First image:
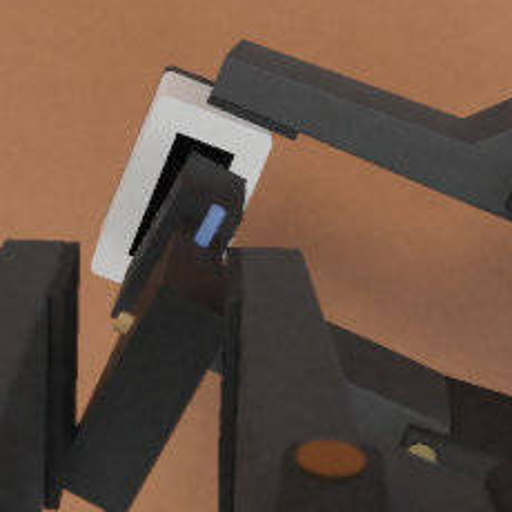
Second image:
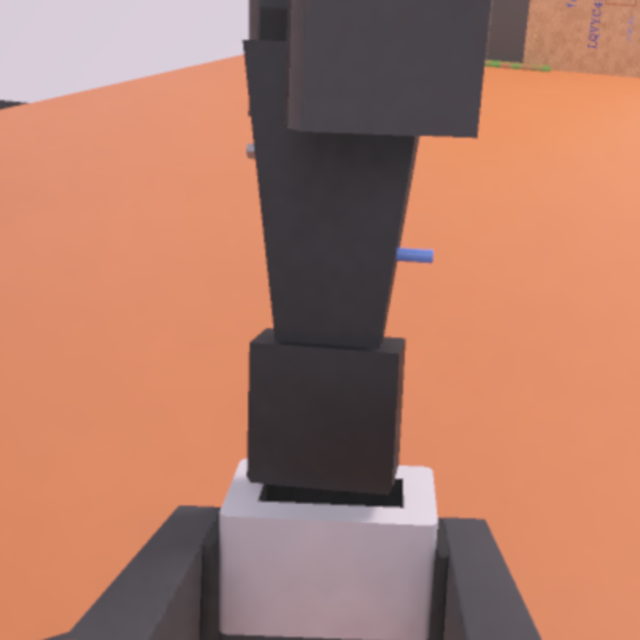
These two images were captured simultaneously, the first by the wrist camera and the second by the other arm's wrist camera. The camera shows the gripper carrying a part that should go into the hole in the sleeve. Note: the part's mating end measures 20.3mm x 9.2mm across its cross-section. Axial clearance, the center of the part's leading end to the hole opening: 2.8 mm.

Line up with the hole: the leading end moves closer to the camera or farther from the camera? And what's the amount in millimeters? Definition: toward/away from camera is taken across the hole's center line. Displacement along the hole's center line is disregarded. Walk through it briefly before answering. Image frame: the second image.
The second image: leading end at (324, 476), hole at (333, 489)
The first image: leading end at (187, 221), hole at (181, 204)
Let g be the gap along the axis, d the offset away from the second image's camera, and s the offset to the right in the second image
s ≈ -1.3 mm
In the second image it looks 1.8 mm out along the axis: 0.89 g + 0.45 d = 1.8
In the first image it looks 1.2 mm across the axis (right is positive): -0.97 d + 0.23 s = 1.2
Solving: g = 2.8 mm, d = -1.5 mm
Answer: farther, 1.5 mm
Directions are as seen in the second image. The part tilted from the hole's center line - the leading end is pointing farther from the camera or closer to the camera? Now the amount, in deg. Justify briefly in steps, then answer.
Leading end at (324, 476)
30 mm back along its center line: (332, 269)
If it were straight, that would be at (333, 272)
The difference has a component of 2.5 px farther from the camera
At about 1.57 px/mm, that's 2.5 / 1.57 = 1.6 mm
Its tail end leans asin(1.6 / 30) = 3° that way, so its leading end points closer to the camera
Answer: closer, 3 deg
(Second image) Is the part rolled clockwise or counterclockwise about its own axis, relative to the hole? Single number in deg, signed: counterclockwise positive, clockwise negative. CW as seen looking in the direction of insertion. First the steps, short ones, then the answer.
Across its leading end, its midline runs from (258, 471) to (391, 482)
Matched to the hole, that would run from (256, 473) to (392, 479)
So it's rolled about 6° clockwise
Answer: -6
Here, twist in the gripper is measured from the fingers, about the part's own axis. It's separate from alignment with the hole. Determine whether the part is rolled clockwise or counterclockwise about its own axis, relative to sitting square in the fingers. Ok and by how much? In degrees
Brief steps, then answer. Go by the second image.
Across its leading end, its midline runs from (258, 471) to (391, 482)
Square in the fingers, that would run from (257, 483) to (388, 470)
So it's rolled about 26° clockwise
Answer: clockwise, 26 deg
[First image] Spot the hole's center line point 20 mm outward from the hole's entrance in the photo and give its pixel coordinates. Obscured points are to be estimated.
(176, 250)
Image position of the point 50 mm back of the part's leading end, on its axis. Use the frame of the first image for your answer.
(151, 363)
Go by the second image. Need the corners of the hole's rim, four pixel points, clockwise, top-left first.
(266, 472), (403, 478), (404, 508), (257, 501)
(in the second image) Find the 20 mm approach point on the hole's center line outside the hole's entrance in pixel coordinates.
(338, 358)
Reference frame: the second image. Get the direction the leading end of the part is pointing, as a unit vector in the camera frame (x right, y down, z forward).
[-0.05, 0.98, 0.19]
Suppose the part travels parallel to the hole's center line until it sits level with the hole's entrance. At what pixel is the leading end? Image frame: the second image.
(324, 494)
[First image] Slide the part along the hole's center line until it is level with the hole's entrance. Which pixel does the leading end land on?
(187, 215)
